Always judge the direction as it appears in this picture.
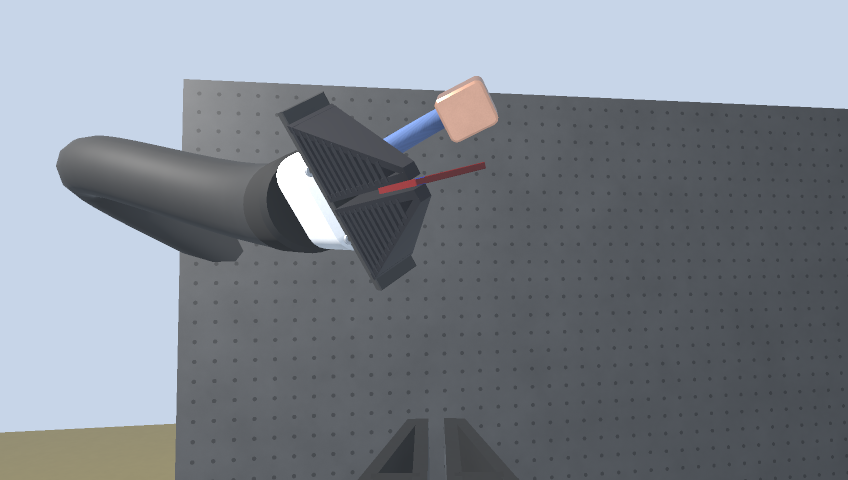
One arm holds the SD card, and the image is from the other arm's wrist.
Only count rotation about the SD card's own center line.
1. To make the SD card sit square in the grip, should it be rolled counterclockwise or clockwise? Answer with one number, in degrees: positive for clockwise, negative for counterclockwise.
-15.7
